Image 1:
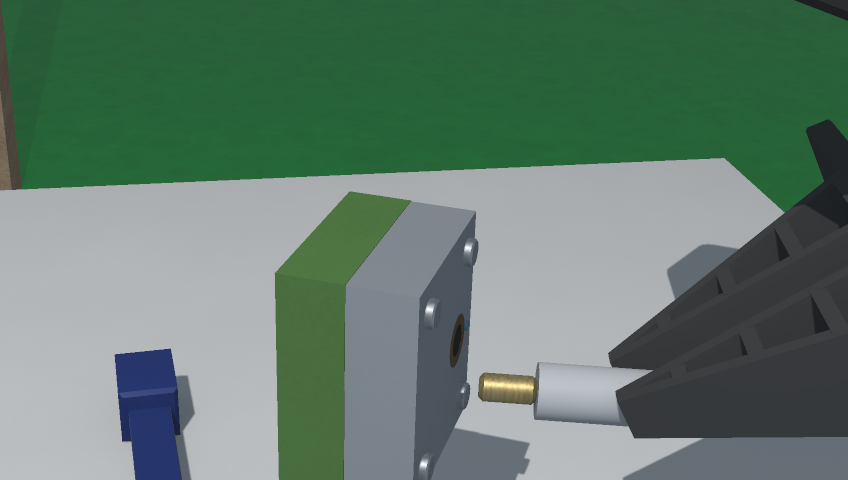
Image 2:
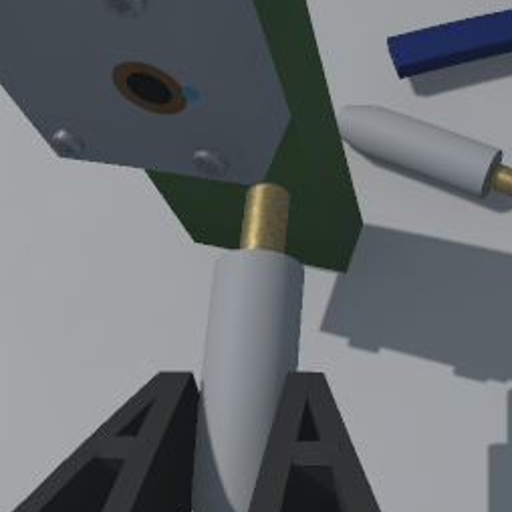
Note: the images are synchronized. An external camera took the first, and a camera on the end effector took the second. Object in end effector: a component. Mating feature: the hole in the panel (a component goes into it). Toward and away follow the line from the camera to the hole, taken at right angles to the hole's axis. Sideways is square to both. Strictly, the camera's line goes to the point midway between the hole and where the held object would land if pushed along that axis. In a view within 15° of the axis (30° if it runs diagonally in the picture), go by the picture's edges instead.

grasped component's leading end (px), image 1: (478, 386)
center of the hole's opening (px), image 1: (457, 340)
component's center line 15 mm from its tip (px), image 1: (557, 392)
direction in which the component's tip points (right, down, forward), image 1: [-1.00, -0.07, 0.02]
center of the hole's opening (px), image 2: (149, 88)
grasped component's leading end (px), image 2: (269, 190)
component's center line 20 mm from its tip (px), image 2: (252, 340)
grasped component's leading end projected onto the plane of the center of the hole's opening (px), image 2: (274, 178)
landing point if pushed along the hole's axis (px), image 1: (469, 384)
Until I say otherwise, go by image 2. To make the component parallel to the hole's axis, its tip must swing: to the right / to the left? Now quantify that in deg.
12° right
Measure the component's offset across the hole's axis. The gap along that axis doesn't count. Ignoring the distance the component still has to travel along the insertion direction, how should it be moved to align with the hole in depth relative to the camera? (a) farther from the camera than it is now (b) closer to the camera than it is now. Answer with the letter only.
b
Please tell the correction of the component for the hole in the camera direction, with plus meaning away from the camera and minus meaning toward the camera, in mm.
-7.4 mm
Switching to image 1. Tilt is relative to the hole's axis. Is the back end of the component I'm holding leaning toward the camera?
No.
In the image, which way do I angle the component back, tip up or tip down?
Tip up
